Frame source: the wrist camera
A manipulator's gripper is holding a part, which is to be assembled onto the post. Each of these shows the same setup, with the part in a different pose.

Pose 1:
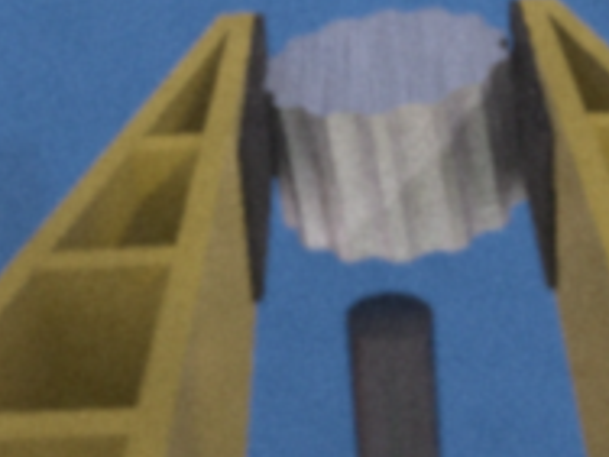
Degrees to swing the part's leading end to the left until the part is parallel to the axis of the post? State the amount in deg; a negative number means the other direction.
6
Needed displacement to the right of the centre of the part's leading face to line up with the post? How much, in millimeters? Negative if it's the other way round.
-2
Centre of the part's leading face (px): (405, 195)
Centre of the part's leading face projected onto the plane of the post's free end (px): (411, 292)
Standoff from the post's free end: 10 mm

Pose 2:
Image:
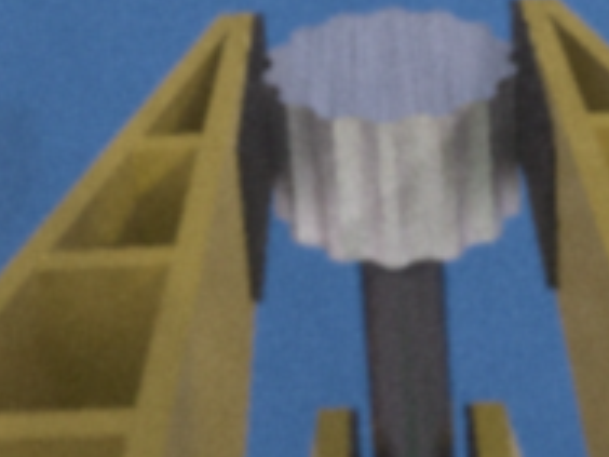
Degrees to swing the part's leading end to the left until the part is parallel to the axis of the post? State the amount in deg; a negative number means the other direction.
0
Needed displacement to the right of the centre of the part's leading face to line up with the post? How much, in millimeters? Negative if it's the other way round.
0
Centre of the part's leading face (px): (397, 196)
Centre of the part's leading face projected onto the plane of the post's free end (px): (400, 251)
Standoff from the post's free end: 6 mm

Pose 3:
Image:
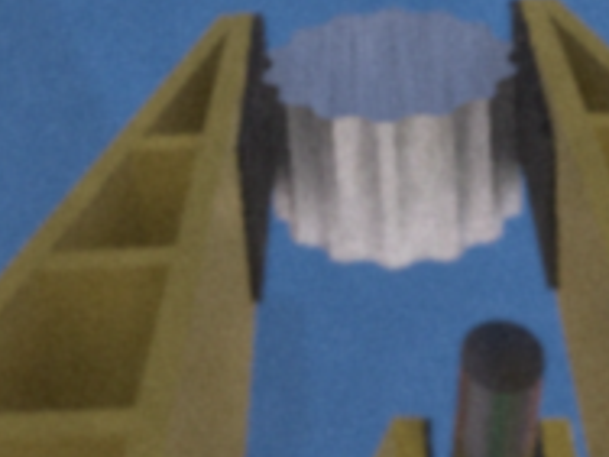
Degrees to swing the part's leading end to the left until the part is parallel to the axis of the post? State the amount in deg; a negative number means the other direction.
6
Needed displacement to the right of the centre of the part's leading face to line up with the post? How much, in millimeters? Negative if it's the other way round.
11
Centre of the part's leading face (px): (397, 196)
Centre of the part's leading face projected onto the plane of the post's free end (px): (393, 300)
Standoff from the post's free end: 16 mm

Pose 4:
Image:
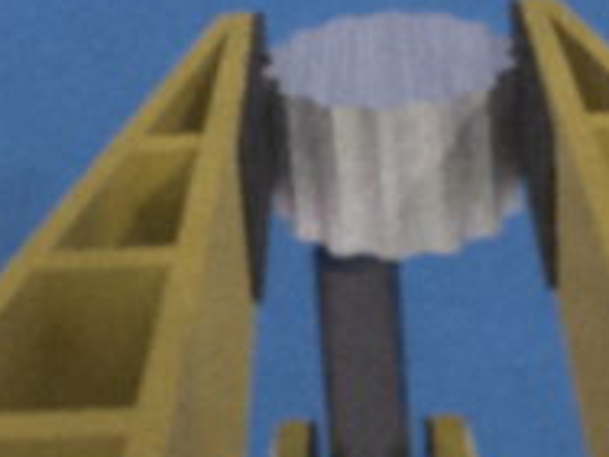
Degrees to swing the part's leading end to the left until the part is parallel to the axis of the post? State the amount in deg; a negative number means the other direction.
0
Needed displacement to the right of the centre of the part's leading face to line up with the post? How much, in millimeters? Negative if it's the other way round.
-4
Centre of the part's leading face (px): (397, 196)
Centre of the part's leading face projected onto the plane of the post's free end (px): (401, 257)
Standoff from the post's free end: 6 mm

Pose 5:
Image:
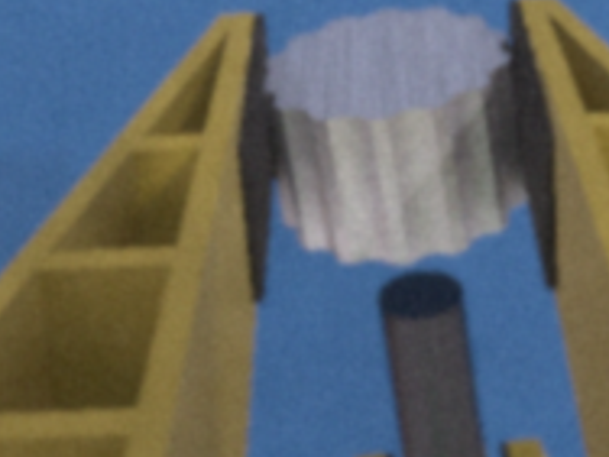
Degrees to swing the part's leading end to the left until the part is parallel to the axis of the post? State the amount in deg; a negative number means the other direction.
1
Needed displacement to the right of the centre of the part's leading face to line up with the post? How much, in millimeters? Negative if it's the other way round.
0
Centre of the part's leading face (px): (404, 195)
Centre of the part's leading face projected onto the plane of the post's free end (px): (419, 293)
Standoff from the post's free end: 10 mm

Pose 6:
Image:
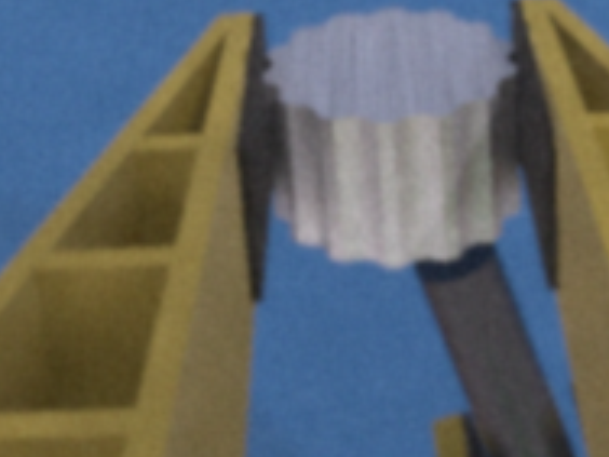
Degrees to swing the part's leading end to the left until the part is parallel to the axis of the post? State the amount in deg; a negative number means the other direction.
-16
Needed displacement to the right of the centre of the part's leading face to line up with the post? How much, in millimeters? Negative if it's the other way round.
3
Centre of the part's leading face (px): (397, 196)
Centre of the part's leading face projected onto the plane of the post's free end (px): (429, 277)
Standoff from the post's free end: 9 mm
